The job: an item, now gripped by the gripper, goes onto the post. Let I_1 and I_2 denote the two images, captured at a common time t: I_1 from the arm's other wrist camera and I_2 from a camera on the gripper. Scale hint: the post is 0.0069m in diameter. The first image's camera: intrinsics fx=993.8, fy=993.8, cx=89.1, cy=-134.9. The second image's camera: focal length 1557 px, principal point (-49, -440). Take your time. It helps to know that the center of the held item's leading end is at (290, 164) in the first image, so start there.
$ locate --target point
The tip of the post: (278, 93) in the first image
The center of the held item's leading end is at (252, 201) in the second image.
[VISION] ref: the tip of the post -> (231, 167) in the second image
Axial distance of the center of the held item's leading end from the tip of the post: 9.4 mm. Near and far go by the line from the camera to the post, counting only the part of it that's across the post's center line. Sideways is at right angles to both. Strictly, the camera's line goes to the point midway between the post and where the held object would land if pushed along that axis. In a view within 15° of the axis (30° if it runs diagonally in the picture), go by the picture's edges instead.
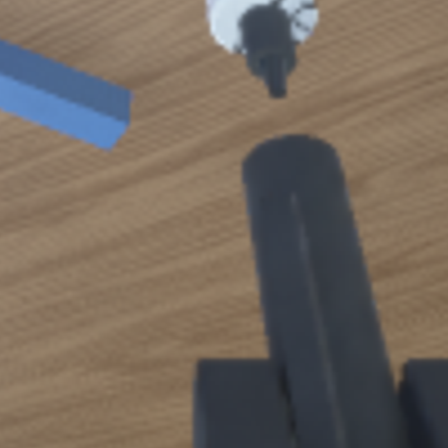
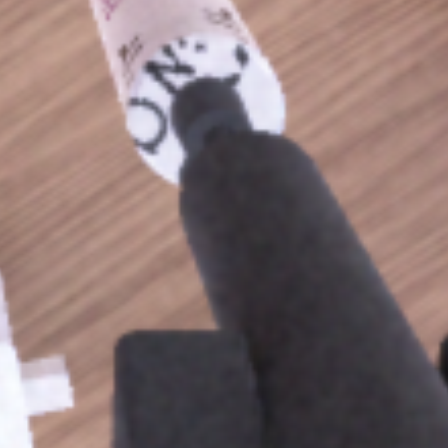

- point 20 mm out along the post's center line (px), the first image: (307, 240)
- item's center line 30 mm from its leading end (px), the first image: (344, 440)
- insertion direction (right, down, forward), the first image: [0.00, -0.59, 0.81]
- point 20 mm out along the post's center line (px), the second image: (282, 282)
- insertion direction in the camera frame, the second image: [0.00, -0.01, 1.00]
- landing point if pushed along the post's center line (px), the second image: (230, 153)
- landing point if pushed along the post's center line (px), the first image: (277, 100)
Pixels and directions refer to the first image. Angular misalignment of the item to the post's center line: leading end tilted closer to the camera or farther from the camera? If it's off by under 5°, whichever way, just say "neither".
neither
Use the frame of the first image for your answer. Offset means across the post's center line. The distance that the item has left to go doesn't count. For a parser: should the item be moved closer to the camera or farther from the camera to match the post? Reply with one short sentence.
It should be moved closer to the camera.
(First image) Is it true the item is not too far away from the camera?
No
